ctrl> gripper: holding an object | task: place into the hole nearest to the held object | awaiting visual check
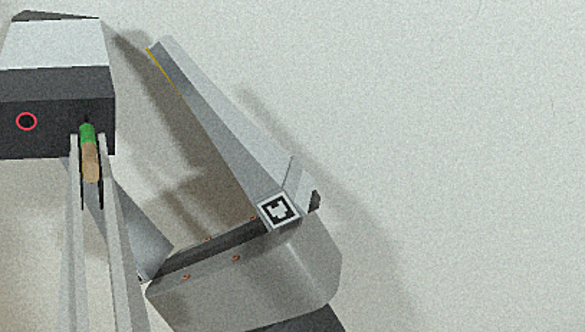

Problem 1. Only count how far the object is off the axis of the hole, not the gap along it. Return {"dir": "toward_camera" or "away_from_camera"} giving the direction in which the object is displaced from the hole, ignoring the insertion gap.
{"dir": "away_from_camera"}
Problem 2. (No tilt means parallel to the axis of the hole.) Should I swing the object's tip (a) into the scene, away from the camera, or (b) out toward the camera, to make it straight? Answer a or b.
b
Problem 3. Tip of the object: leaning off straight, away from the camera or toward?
Away
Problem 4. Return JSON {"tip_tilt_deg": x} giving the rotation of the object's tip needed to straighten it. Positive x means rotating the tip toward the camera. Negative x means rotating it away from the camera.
{"tip_tilt_deg": 9.1}
